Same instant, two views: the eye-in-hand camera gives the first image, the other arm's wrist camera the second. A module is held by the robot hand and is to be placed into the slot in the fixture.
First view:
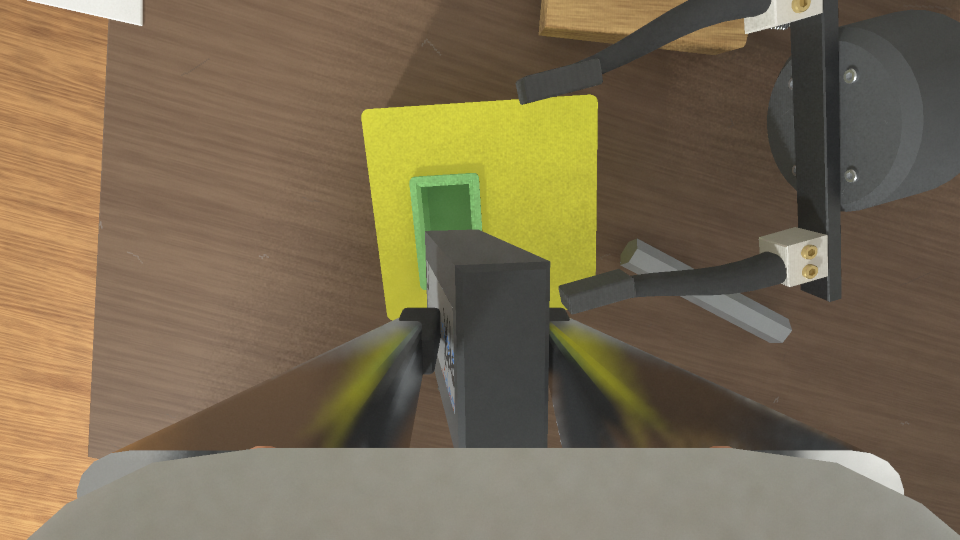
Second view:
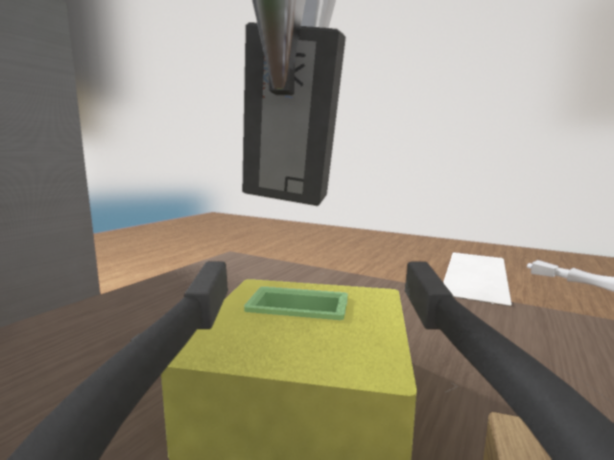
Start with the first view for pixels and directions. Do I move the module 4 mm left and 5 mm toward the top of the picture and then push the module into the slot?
No. Swing the module's tail end 10.1° left and 7.5° toward the bottom of the picture, pivoting on its tip. Roll it 3.7° counterclockwise, as seen from its tail end. Then make that move, and push it straight in.
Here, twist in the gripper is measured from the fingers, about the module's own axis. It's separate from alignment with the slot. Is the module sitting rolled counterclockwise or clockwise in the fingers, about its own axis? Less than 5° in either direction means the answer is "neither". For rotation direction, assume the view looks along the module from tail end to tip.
neither
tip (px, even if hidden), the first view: (452, 287)
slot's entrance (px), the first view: (448, 233)
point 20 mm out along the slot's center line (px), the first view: (445, 245)
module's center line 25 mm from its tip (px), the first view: (464, 306)
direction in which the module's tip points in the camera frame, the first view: [-0.19, -0.17, 0.97]
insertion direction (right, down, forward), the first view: [-0.01, -0.30, 0.95]
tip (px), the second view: (285, 195)
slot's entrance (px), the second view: (298, 299)
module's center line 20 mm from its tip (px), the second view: (288, 153)
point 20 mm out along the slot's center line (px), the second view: (298, 261)
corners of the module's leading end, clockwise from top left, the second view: (245, 193), (256, 186), (324, 197), (317, 206)
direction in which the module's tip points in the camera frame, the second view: [-0.09, 0.91, 0.40]
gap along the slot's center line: 53 mm
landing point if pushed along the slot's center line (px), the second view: (285, 301)
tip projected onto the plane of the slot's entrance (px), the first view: (457, 246)
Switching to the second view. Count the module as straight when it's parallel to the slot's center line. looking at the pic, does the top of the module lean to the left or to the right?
right
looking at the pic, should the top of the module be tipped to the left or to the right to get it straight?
left
